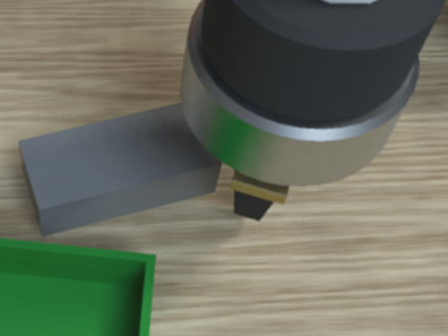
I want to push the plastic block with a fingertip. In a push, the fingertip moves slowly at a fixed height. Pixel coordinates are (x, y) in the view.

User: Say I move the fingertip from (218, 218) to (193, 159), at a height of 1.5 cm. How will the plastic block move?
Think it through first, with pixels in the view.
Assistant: In the view, it goes mostly up.
The center of mass is at (118, 167).
The push's line passes right of the center of mass.
Pushing up, right of the center of mass, turns it counterclockwise.
Answer: It slides, and turns counterclockwise by about 20° (seen from above).
